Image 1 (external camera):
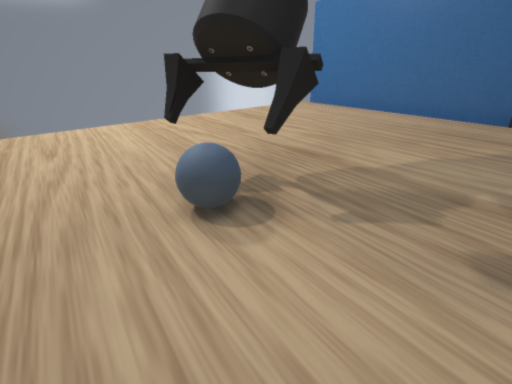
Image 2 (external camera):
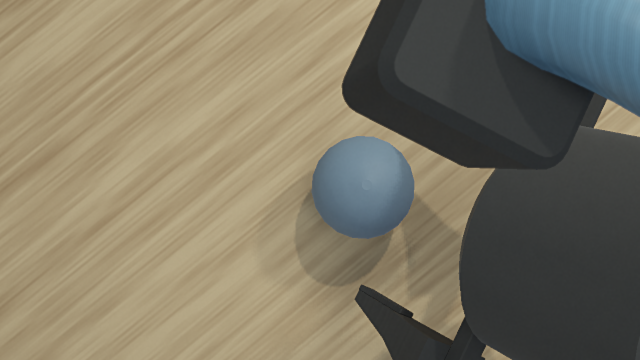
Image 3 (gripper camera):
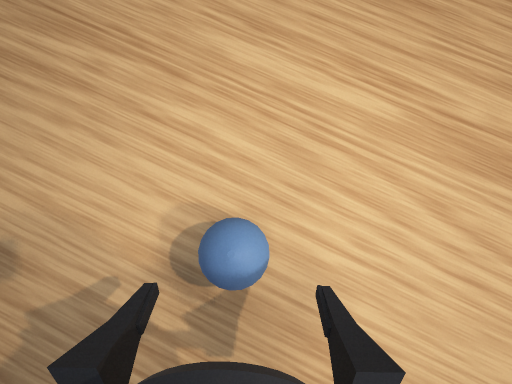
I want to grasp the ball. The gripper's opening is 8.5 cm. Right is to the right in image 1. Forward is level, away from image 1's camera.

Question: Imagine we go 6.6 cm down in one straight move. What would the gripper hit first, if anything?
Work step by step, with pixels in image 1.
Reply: Path of the gripper's tip: [214, 126] to [221, 204]
Height above the table: 5.6 cm to -1.0 cm
After 5.4 cm, a finger hits the table at [268, 204].
Answer: The table
